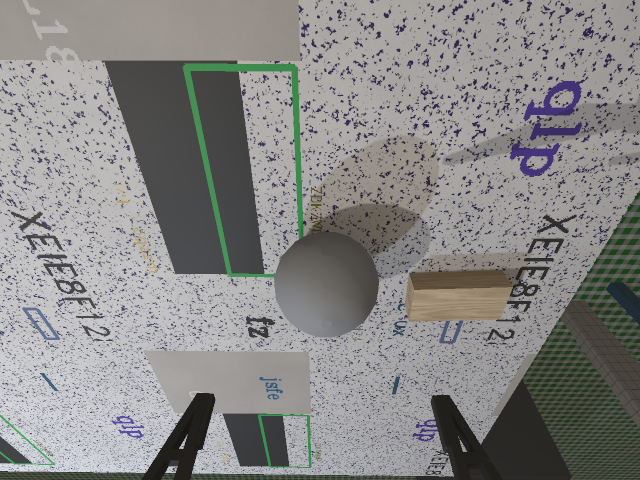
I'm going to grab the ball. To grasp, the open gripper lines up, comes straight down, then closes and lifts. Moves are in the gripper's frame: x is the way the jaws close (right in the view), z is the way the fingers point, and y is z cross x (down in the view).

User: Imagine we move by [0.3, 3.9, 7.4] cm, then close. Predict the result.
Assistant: It slips out of the fingers as they lift.

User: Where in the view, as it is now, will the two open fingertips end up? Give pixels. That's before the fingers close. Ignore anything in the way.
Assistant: [264, 313] and [393, 313]

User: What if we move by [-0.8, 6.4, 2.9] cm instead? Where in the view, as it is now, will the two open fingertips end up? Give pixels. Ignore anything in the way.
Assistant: [235, 408] and [380, 409]
